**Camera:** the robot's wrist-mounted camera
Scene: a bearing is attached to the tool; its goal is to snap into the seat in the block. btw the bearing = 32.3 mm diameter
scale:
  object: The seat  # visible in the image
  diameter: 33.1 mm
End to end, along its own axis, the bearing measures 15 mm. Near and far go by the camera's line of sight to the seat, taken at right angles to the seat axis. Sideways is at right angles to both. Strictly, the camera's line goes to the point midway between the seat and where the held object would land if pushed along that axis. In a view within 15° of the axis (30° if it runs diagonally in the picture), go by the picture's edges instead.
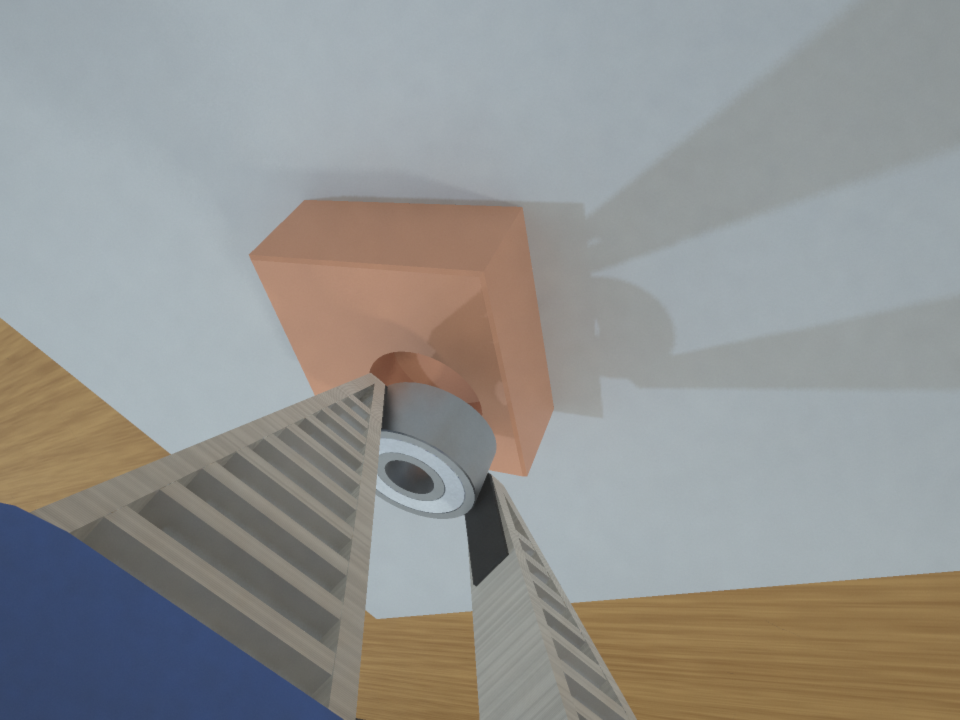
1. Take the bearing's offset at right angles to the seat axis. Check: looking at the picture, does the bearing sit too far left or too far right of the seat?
Too far right
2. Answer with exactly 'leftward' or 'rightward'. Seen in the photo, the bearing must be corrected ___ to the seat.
leftward
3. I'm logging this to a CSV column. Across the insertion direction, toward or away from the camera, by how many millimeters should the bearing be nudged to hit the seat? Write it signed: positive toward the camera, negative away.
-11
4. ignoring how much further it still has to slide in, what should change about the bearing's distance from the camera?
make it farther
